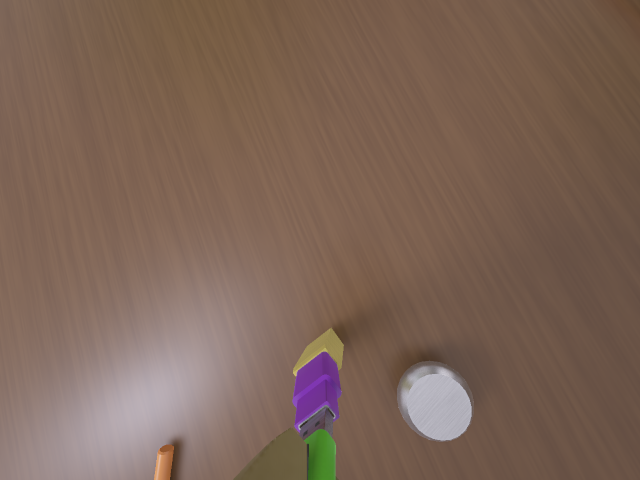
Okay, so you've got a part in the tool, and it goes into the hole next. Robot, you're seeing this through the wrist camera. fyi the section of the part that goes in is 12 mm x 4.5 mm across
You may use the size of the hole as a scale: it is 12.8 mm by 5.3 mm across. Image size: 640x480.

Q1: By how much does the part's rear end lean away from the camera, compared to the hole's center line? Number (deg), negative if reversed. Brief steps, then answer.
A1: Tip at (317, 422)
20 mm back along its center line: (310, 472)
If it were straight, that would be at (316, 478)
The difference has a component of 6.2 px closer to the camera
At about 3.42 px/mm, that's 6.2 / 3.42 = 1.8 mm
Its rear end leans asin(1.8 / 20) = 5° that way, so its tip points farther from the camera
Final answer: -5
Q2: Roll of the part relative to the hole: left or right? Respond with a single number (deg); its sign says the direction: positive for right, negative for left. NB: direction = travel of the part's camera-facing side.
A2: -2
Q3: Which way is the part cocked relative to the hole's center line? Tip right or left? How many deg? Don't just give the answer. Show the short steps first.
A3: Tip at (317, 422)
20 mm back along its center line: (310, 472)
If it were straight, that would be at (316, 478)
The difference has a component of 6.4 px left
At about 3.56 px/mm, that's 6.4 / 3.56 = 1.8 mm
Its rear end leans asin(1.8 / 20) = 5° that way, so its tip points right
Final answer: Right, 5°
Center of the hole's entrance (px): (316, 421)
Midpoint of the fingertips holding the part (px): (314, 461)
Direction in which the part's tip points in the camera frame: [0.08, 0.05, 1.00]
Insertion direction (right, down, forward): [-0.01, -0.04, 1.00]
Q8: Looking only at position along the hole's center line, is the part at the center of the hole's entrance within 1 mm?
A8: Yes
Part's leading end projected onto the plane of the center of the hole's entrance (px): (317, 421)
